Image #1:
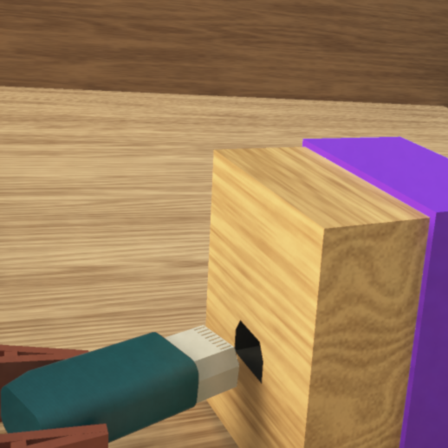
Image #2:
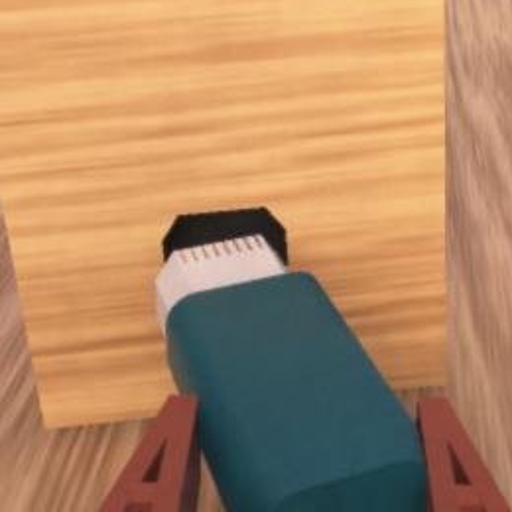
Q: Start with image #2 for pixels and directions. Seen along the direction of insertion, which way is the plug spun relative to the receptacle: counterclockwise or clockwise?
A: It's spun clockwise.

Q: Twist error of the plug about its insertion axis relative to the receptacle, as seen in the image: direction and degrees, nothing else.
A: clockwise 4°

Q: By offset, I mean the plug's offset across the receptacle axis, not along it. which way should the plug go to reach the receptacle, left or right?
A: right

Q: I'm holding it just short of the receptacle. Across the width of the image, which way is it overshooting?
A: To the left.

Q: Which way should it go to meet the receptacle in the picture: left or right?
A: Right

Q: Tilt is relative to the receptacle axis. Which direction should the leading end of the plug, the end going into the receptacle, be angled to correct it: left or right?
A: right

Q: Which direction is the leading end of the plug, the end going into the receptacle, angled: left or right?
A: left
